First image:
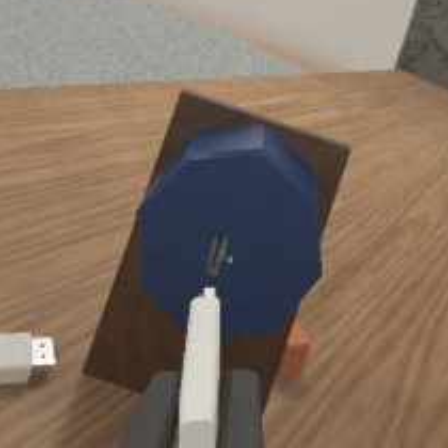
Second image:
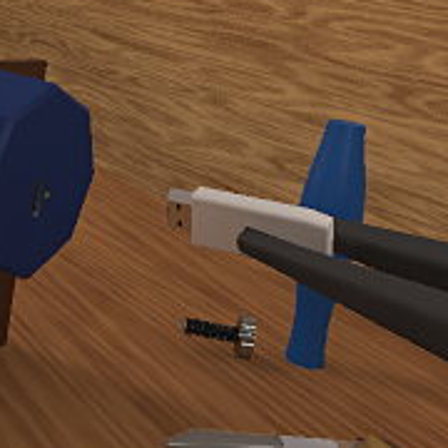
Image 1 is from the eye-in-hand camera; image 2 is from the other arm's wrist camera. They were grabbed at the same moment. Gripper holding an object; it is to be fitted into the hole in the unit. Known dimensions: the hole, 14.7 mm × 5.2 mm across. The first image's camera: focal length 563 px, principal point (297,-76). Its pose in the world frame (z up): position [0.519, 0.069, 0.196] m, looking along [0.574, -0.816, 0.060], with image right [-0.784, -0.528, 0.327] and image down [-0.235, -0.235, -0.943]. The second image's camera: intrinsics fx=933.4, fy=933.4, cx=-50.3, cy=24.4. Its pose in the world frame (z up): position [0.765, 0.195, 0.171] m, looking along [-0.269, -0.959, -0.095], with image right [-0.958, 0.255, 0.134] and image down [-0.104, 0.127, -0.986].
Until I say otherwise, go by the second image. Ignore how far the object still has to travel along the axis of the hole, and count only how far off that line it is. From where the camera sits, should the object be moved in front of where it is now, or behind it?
behind

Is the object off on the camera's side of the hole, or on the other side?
the camera's side

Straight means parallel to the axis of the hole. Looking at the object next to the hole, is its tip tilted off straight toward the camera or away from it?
Its tip is tilted off toward the camera.

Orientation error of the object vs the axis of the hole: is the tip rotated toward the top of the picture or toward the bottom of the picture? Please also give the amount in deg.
5 degrees down

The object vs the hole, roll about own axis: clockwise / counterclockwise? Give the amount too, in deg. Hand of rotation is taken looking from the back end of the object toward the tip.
19 degrees counterclockwise

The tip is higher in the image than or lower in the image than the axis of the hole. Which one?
higher

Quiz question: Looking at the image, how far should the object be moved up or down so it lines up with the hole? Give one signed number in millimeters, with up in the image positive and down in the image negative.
-10.1 mm

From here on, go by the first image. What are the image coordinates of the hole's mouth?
(216,254)

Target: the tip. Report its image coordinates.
(206,313)

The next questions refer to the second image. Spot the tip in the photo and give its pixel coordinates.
(169,209)

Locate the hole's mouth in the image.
(38,196)

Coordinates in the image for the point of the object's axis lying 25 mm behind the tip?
(244,226)

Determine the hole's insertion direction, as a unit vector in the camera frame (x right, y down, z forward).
[-0.76, -0.16, 0.63]

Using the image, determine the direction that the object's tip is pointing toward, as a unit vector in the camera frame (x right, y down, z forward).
[-0.82, -0.10, 0.57]

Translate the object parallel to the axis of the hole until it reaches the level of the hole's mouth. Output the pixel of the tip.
(41,169)

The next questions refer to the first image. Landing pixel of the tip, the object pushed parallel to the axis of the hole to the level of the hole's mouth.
(225,227)

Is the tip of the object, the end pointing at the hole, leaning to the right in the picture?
No

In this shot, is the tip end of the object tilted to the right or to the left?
It's tilted to the left.

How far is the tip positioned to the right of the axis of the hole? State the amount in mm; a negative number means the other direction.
0.9
